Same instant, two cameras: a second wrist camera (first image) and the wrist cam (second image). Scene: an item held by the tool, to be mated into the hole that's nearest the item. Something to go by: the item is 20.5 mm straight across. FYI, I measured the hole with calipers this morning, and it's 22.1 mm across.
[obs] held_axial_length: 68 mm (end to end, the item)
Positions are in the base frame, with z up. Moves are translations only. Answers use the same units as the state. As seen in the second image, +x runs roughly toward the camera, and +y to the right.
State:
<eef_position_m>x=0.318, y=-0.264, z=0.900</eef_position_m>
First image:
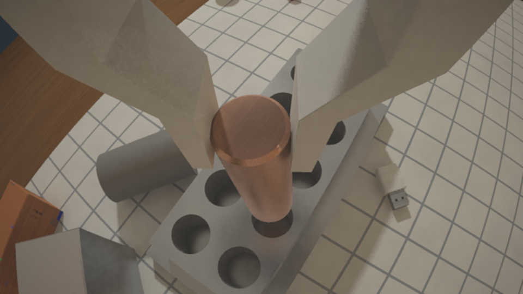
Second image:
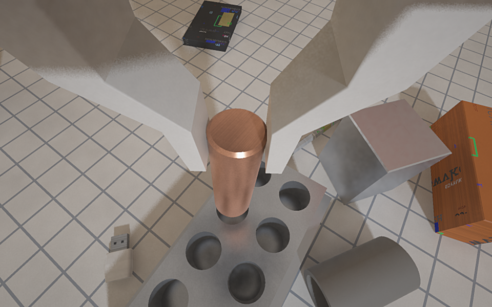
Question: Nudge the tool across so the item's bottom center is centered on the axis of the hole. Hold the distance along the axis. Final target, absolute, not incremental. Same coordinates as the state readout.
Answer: x=0.316, y=-0.265, z=0.900
